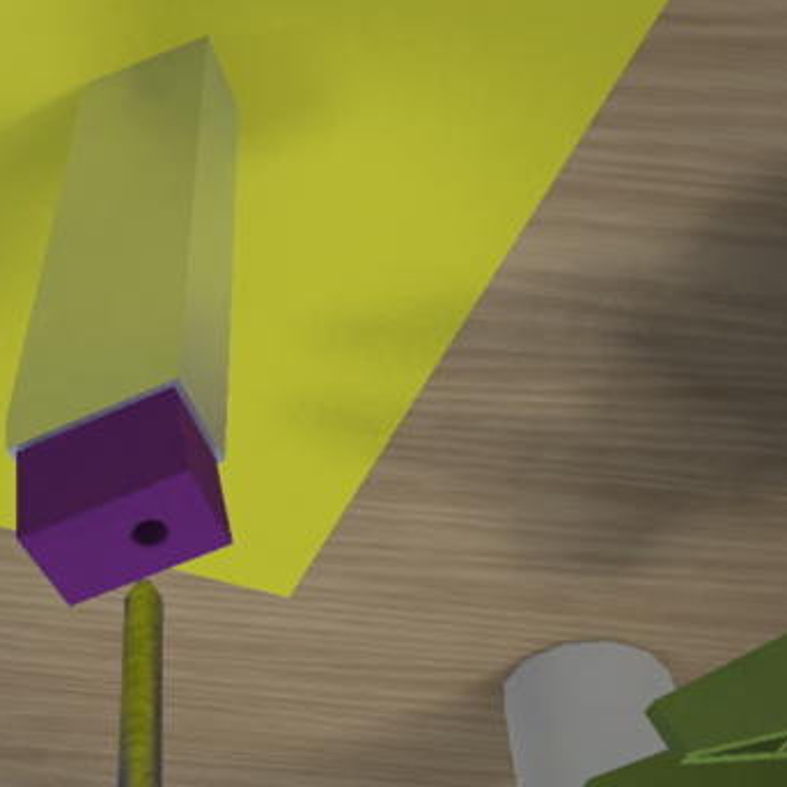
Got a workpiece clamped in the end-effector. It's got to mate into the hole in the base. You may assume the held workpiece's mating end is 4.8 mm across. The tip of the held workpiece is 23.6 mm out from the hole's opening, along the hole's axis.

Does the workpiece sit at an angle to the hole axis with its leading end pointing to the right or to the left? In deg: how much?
Right, 6°

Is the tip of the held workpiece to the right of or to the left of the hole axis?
Left

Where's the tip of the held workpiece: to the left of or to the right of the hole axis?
Left

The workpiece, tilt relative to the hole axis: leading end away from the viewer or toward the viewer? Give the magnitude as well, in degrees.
Away, 1°

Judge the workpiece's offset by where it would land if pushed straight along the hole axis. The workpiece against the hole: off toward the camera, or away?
toward the camera

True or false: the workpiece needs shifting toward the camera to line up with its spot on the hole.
False

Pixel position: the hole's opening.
(150, 535)

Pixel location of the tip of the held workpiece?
(144, 584)

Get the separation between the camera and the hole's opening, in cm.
17.1 cm

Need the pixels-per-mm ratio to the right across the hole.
6.7

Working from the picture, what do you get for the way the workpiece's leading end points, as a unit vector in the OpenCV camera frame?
[0.00, -0.65, 0.76]

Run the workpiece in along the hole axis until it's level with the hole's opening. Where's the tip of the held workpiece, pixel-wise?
(129, 461)

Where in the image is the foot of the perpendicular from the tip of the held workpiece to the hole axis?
(166, 659)

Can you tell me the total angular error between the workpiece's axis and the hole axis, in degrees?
6°
